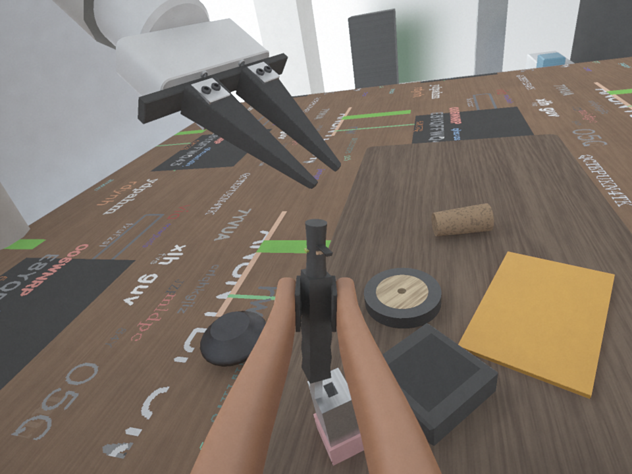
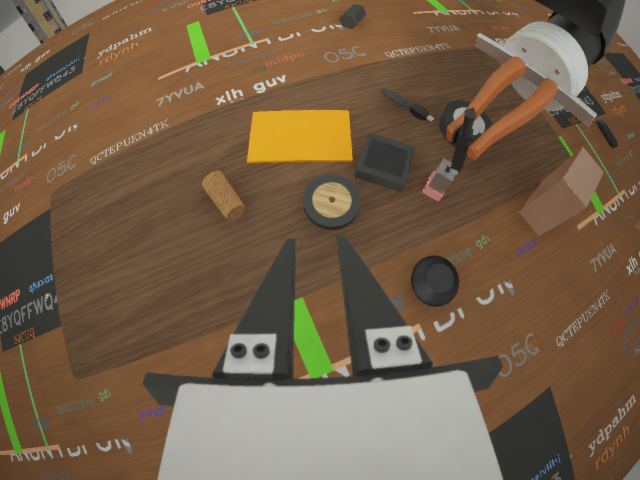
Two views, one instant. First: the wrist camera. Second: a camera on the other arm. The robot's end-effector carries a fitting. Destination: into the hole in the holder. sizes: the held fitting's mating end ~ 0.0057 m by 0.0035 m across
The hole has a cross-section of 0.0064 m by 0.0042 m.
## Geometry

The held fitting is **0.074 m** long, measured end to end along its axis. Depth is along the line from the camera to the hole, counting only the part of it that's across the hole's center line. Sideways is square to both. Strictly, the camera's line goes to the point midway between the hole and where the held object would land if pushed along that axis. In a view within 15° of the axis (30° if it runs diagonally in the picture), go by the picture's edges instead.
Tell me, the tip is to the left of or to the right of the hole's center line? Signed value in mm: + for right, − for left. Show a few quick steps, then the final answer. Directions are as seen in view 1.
Tip at x=316, y=393, hole at x=330, y=389
Gap along the axis ≈ 1.8 mm
Pushed straight in, it lands at x=316, y=396
Its miss has a component of 15.0 px left
Scale that way ≈ 2.42 px/mm
Offset = 15.0 / 2.42 = 6.2 mm
So: -6.2
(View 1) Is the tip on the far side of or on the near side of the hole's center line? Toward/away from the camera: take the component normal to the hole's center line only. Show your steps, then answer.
View 1: tip at x=316, y=393, hole at x=330, y=389
View 2: tip at x=455, y=172, hole at x=448, y=169
Let g be the gap along the axis, d the offset away from view 1's camera, and s the offset to the right in view 1
s ≈ -6.2 mm
In view 1 it looks -0.2 mm out along the axis: 0.6 g + 0.8 d + 0.02 s = -0.2
In view 2 it looks 2.1 mm out along the axis: 0.63 g - 0.78 d + 0.02 s = 2.1
Solving: g = 1.8 mm, d = -1.4 mm
So: near side
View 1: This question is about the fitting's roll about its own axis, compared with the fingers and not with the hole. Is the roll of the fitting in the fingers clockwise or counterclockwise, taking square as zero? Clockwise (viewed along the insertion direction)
counterclockwise
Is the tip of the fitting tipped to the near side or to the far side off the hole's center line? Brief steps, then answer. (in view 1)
If it were straight, the fitting would be seen about 37° from end-on
It's seen about 47° from end-on
Its tail end leans 47 - 37 = 10° to the far side, so its tip points to the near side
So: near side
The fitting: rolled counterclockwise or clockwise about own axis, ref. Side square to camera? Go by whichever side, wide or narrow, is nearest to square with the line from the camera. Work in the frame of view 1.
counterclockwise
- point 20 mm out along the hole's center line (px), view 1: x=323, y=357
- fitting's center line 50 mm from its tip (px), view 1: x=316, y=285
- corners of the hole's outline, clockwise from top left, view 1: x=323, y=385, x=332, y=381, x=338, y=393, x=328, y=397
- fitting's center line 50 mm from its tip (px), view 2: x=465, y=135
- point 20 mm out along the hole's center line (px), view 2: x=457, y=156
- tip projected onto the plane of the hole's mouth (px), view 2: x=454, y=173
